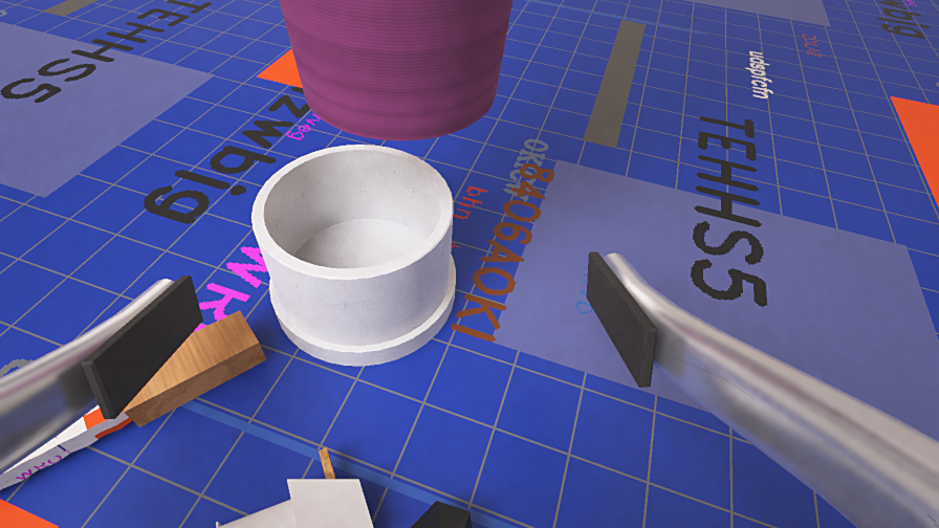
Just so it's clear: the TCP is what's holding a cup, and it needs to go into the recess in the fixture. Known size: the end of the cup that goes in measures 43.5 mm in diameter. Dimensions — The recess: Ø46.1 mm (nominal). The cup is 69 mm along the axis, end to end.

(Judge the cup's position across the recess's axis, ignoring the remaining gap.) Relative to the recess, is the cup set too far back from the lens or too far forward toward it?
Too far back from the lens, 5.6 mm.
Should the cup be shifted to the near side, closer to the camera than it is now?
Yes
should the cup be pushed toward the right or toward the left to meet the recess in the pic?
toward the left
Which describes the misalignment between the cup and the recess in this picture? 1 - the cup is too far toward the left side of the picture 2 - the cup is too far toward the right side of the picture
2
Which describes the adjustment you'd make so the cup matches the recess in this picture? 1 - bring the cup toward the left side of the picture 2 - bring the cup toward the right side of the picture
1
